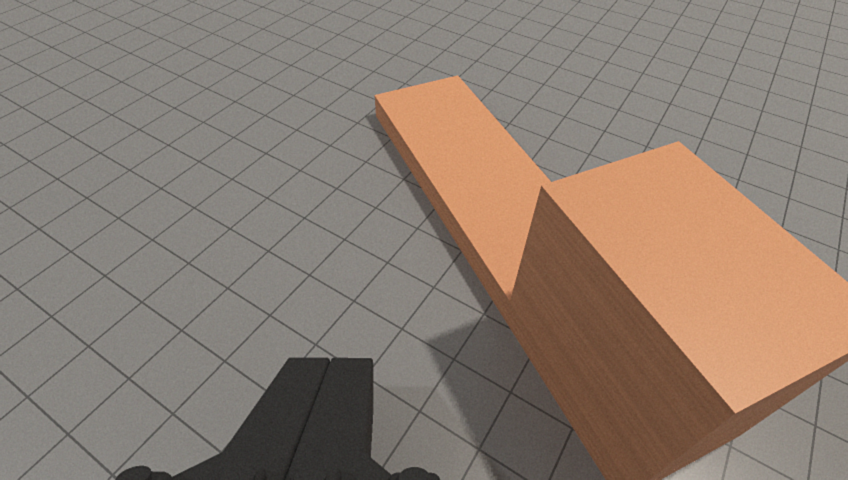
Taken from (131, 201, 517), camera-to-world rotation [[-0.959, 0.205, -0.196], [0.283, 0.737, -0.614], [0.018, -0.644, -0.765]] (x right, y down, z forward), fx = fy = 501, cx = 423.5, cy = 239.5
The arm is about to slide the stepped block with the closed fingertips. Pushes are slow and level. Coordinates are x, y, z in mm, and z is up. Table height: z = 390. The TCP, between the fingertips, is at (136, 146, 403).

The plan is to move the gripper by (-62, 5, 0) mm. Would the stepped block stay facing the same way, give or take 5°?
No.
